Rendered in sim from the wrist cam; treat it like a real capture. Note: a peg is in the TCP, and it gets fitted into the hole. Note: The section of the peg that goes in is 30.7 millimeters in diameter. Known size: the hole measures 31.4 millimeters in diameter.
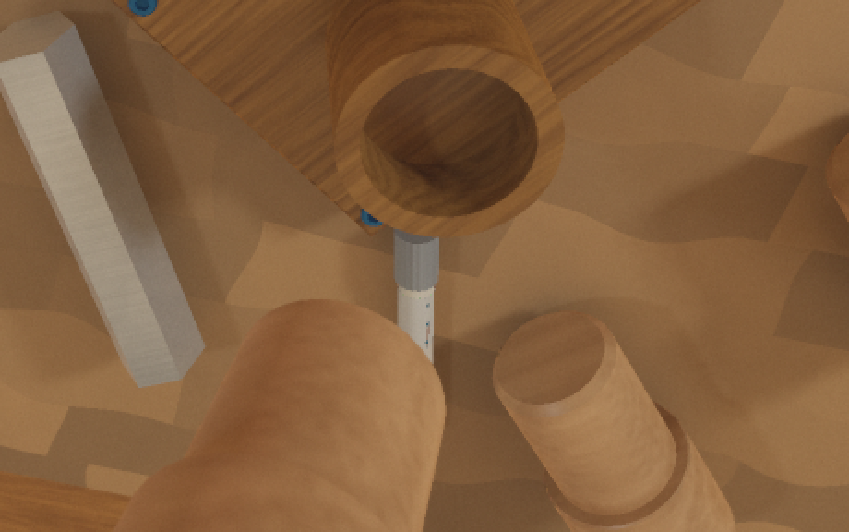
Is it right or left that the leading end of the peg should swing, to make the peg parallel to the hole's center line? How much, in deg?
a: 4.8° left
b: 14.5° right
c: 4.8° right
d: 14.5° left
d

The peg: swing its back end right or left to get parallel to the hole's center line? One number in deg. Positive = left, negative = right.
-14.5

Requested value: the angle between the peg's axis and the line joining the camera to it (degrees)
39.2°

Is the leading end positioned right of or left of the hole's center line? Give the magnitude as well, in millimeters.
left, 23 mm

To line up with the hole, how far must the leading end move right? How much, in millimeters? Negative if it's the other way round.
23

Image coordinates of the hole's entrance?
(448, 145)

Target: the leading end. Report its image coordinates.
(340, 384)

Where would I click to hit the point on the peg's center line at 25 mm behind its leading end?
(296, 508)

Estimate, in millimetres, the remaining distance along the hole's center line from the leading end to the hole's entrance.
47 mm

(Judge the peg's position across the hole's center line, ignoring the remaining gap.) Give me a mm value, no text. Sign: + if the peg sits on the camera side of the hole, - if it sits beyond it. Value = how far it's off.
-6

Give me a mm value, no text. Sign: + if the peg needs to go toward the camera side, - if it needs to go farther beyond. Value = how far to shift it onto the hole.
6

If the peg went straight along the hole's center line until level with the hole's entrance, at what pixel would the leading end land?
(326, 191)

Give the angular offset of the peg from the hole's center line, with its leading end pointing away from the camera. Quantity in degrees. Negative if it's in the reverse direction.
9.8

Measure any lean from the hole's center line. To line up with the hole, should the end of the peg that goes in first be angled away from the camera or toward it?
toward
